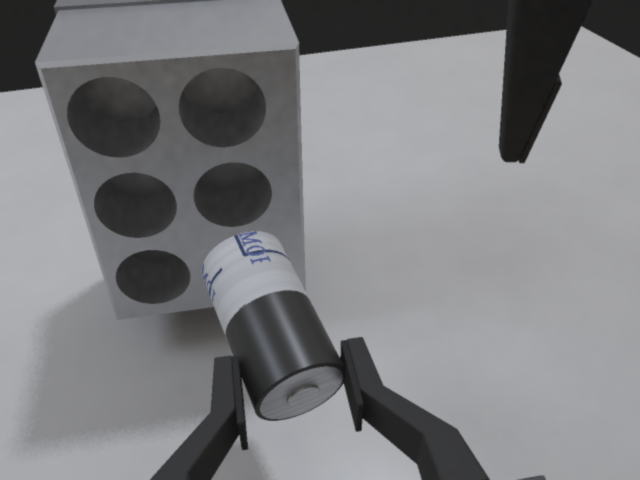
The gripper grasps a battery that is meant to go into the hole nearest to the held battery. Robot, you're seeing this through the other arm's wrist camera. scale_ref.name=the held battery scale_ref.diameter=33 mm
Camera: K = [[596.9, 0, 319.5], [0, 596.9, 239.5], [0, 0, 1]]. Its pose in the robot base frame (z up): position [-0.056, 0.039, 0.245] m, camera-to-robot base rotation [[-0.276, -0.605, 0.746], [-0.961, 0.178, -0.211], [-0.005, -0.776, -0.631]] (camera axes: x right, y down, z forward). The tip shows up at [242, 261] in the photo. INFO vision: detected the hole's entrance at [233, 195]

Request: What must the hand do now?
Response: Swing the battery's tail end 13.0 deg to the left and 10.3 deg toward the viewer, pivoting on its tip. Shift the battery 3.4 mm toward the viewer. Then push it straight in.
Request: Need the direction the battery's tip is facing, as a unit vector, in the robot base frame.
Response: [0.98, 0.14, 0.17]
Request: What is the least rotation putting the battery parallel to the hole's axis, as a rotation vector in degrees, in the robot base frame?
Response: [1, 10, -13]
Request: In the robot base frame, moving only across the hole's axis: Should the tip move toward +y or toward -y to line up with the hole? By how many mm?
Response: 0.3 mm +y
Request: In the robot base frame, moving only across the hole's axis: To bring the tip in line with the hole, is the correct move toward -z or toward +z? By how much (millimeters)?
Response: 3.4 mm +z
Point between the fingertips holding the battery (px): [290, 361]
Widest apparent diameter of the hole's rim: 78 px
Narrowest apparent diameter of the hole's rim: 64 px
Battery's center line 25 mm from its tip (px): [264, 310]
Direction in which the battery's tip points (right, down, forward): [-0.40, -0.70, 0.59]
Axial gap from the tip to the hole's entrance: 40.5 mm
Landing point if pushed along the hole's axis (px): [234, 202]
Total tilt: 16.5 deg
